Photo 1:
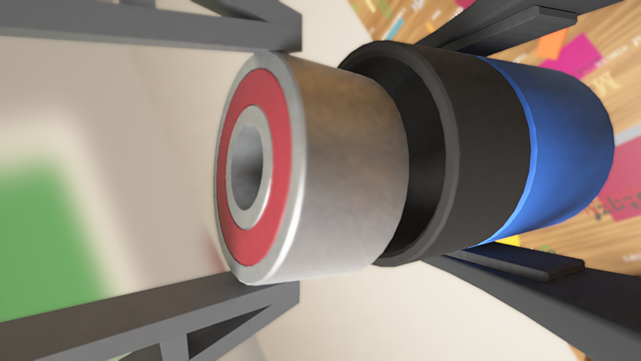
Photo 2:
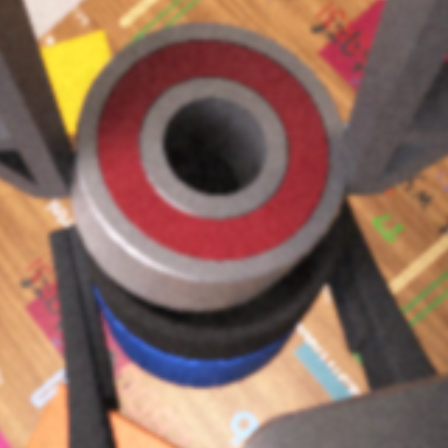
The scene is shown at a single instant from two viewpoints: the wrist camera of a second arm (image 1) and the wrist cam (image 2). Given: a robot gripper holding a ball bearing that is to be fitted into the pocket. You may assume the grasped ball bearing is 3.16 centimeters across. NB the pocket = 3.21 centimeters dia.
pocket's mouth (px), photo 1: (363, 157)
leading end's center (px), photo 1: (334, 173)
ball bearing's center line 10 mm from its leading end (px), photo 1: (279, 169)
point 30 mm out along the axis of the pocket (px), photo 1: (169, 166)
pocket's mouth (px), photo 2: (212, 206)
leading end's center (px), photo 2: (193, 189)
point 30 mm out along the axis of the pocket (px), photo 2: (226, 111)
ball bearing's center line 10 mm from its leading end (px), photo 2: (207, 162)
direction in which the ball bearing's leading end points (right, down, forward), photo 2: [-0.14, 0.28, 0.95]
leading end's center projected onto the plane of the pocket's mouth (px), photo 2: (192, 202)
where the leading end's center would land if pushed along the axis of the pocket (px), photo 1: (360, 172)
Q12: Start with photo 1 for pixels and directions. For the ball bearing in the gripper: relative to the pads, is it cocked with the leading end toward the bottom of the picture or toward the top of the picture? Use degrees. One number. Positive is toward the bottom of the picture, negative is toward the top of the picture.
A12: +10
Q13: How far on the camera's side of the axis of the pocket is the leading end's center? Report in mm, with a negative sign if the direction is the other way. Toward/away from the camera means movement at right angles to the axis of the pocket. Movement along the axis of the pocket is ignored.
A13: -1
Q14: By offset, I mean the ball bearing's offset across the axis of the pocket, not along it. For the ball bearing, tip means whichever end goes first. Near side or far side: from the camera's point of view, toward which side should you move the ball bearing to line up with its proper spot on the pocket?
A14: Near side
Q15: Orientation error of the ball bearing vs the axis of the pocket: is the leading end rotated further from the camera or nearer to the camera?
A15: further
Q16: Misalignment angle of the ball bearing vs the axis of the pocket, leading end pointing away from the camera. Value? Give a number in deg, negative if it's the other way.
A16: +3
